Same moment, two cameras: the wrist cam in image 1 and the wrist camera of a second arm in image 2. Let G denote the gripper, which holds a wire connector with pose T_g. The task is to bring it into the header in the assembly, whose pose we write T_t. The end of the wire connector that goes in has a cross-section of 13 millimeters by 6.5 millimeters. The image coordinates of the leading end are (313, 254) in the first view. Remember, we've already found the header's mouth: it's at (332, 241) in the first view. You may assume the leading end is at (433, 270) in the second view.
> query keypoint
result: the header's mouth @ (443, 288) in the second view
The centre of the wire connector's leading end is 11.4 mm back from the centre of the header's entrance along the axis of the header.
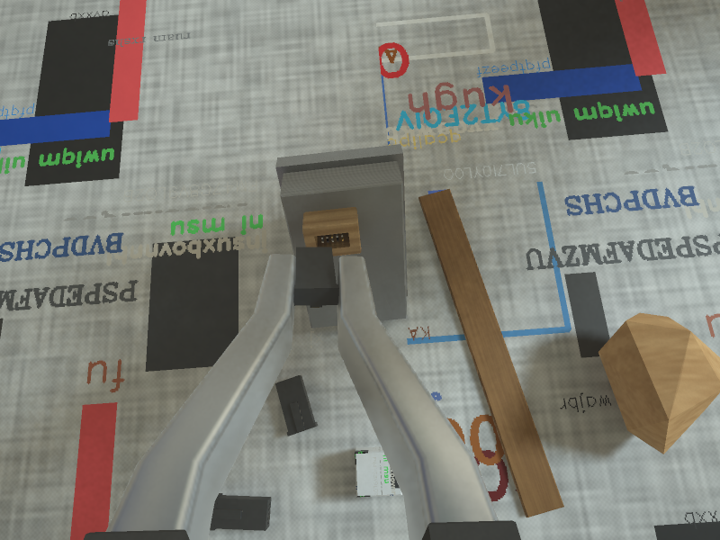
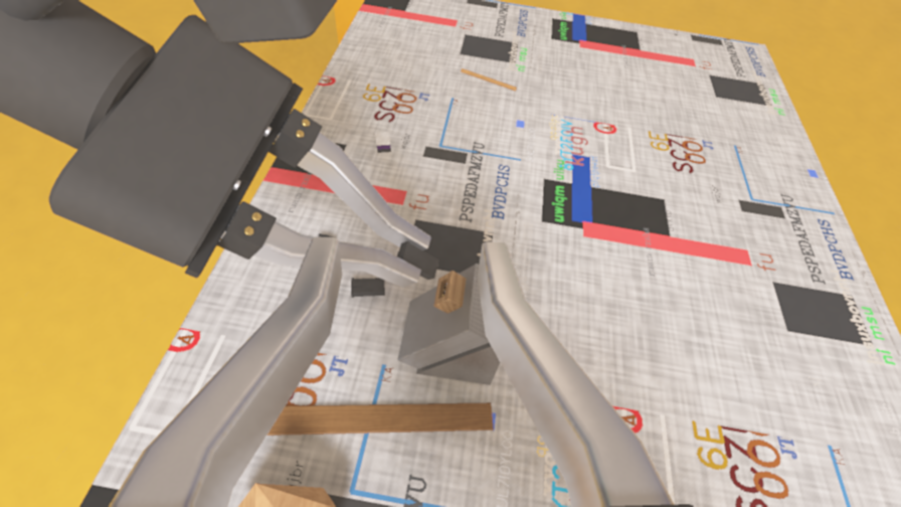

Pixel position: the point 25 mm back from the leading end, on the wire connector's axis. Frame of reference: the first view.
(316, 294)
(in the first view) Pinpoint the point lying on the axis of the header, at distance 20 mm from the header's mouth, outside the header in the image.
(333, 274)
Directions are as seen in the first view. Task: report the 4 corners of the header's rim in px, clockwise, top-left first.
(314, 236), (348, 232), (350, 246), (317, 250)
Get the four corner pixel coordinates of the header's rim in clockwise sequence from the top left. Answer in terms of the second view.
(441, 281), (447, 277), (444, 295), (438, 299)
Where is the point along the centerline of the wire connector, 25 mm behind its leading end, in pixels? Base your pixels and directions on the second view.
(403, 253)
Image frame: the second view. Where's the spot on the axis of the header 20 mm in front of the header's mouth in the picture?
(417, 275)
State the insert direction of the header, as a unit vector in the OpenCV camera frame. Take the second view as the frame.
[0.77, 0.45, 0.46]
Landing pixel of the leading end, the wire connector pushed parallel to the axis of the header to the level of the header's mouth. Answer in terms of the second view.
(447, 277)
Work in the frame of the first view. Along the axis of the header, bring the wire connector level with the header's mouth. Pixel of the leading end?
(314, 236)
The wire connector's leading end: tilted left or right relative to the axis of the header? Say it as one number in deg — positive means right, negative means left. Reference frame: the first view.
-3
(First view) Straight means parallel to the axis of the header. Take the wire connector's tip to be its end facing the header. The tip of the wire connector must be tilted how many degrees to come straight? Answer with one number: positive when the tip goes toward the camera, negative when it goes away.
+6°
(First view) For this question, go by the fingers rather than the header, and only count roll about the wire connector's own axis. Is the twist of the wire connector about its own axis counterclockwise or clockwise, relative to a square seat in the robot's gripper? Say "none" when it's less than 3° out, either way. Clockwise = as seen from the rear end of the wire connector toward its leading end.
none
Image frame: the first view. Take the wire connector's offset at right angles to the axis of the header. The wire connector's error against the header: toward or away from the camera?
Toward
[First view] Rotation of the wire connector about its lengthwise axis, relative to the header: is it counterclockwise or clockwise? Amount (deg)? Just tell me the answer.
clockwise, 10°
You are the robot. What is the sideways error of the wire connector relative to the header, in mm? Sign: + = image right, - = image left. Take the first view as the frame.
-7.1 mm
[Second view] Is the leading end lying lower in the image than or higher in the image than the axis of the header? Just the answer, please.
higher
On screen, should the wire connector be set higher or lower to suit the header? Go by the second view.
lower
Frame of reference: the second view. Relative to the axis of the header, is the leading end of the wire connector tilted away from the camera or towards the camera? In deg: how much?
away, 7°
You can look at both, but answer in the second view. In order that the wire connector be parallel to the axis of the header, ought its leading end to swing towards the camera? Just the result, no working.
yes
